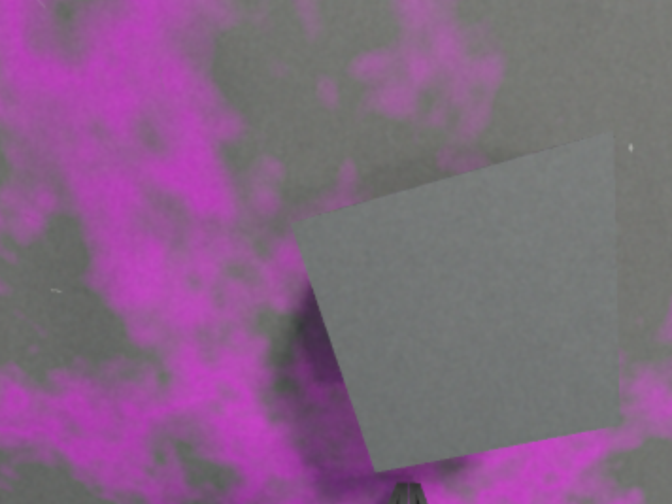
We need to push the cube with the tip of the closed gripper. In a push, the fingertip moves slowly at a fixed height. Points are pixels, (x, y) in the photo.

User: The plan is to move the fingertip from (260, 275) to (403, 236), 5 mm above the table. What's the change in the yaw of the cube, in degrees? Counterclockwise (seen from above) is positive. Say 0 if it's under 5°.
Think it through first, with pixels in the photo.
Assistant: In the photo, it goes mostly right.
The center of mass is at (459, 301). Projected to the push's height, it's at (453, 283).
The push's line passes above the center of mass.
Pushing right, above the center of mass, turns it clockwise.
Answer: -28
